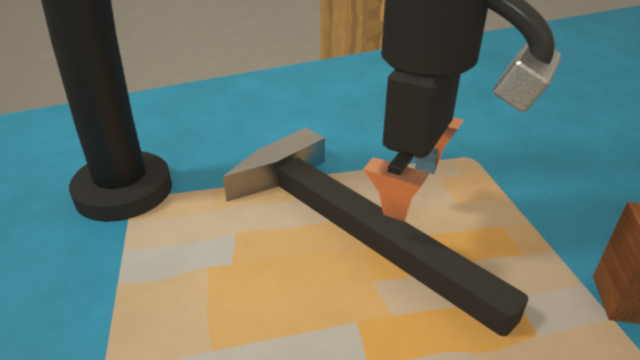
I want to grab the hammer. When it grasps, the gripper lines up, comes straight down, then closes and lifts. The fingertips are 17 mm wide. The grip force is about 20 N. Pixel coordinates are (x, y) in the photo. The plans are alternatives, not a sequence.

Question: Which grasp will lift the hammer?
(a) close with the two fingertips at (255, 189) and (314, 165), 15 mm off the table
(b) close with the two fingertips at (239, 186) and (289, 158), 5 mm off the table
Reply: (a)
